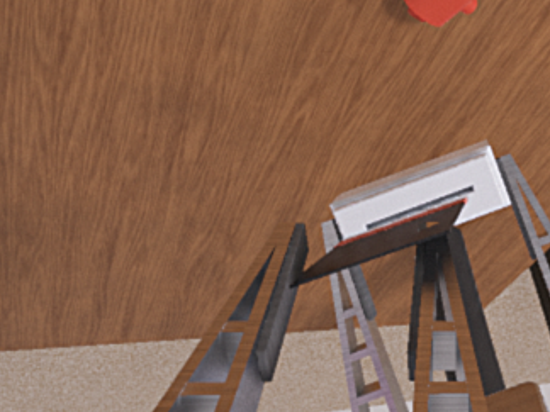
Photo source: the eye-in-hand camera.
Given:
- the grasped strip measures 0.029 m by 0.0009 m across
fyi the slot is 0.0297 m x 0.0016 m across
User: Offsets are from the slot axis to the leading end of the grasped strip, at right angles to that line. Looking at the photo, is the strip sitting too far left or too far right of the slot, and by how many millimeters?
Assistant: Too far left, 1.1 mm

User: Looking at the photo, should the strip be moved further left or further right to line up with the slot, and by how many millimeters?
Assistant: Further right, 1.1 mm

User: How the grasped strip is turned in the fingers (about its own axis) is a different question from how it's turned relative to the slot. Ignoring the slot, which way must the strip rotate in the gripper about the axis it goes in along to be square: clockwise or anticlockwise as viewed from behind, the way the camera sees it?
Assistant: clockwise

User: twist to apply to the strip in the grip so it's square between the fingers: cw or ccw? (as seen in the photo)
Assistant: cw

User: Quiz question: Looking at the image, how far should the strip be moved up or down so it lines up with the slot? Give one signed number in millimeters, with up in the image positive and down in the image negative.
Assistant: -2.5 mm

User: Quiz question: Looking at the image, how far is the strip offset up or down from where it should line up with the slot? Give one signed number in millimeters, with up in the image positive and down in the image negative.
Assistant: +2.5 mm

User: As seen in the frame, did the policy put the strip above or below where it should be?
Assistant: Above

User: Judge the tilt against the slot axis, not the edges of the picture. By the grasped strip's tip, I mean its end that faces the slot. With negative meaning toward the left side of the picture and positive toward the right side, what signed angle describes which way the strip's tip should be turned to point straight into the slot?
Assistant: -4°

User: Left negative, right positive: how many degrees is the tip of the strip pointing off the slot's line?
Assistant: 4°

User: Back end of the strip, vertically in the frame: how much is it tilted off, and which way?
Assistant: 2°, up

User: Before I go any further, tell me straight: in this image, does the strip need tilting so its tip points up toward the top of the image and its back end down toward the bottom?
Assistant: Yes
